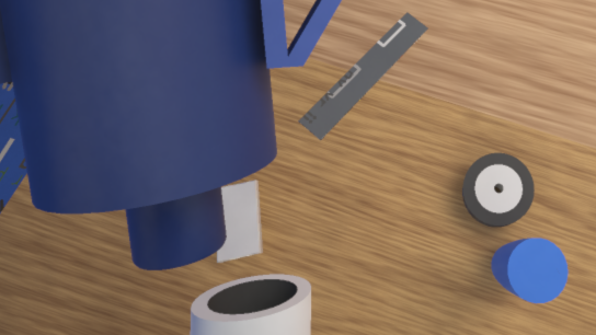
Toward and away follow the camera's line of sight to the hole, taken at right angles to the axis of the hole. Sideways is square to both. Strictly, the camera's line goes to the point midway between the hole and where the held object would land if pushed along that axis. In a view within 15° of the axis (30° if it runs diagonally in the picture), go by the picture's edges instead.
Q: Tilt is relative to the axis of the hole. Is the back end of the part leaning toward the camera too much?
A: Yes

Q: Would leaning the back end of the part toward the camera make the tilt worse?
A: Yes

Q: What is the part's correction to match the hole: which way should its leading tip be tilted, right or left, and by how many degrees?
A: Left, 6 degrees

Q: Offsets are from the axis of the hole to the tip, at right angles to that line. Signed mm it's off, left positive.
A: 7.5 mm

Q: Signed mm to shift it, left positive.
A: -7.5 mm

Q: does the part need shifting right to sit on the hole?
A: yes
